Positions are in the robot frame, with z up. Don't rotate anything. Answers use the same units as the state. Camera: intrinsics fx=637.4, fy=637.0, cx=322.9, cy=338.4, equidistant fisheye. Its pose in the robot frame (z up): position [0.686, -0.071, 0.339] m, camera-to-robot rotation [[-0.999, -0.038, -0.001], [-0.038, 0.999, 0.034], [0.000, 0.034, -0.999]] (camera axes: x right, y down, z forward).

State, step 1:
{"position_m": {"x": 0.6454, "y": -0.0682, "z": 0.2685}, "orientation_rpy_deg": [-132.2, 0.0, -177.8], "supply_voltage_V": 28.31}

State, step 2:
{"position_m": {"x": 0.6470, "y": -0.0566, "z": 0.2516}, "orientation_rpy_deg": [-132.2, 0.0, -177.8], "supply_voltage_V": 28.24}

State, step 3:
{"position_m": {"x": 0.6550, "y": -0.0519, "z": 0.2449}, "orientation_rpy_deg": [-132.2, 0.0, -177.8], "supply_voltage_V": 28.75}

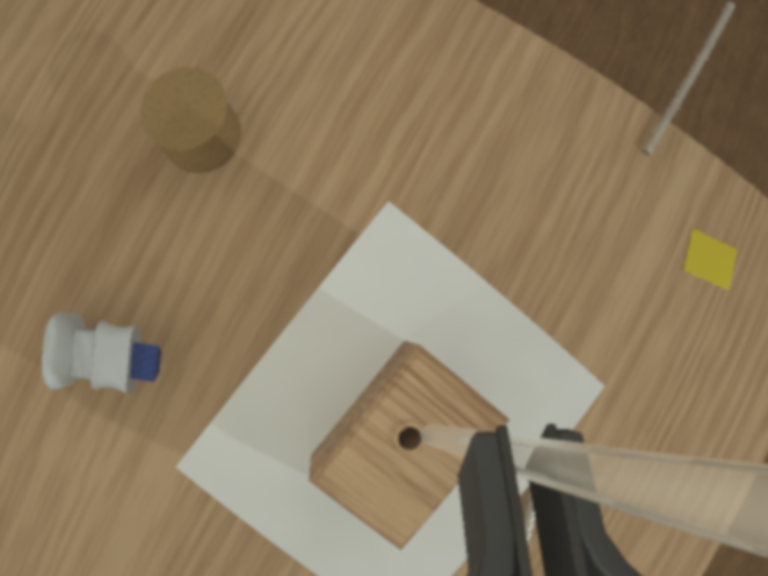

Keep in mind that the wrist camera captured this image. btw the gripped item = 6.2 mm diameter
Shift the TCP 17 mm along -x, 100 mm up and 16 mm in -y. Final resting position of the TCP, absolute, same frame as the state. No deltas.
{"x": 0.6380, "y": -0.0679, "z": 0.3449}

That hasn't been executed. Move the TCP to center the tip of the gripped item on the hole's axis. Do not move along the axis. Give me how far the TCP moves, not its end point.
{"x": 0.0043, "y": 0.0036, "z": 0.0000}

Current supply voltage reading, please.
28.75 V
